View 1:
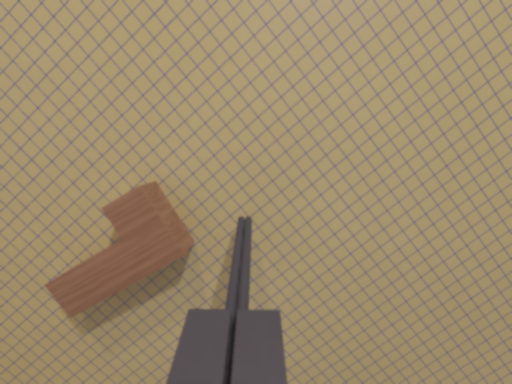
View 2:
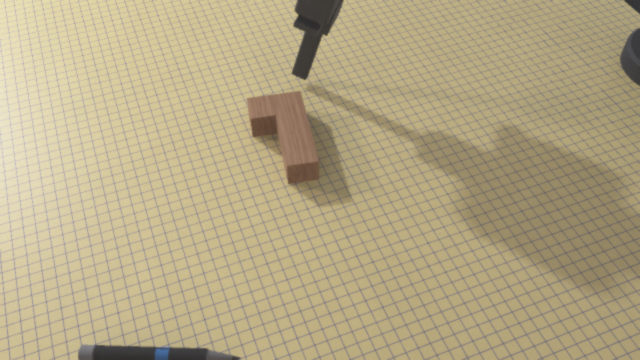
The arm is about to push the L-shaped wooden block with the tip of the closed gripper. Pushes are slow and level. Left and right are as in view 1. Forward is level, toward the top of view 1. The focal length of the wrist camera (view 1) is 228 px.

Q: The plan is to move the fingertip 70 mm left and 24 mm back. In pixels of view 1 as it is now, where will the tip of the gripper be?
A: [137, 260]

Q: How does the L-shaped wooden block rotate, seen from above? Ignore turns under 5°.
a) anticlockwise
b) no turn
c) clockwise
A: c

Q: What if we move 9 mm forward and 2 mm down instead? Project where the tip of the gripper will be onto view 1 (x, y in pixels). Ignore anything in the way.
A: [245, 211]
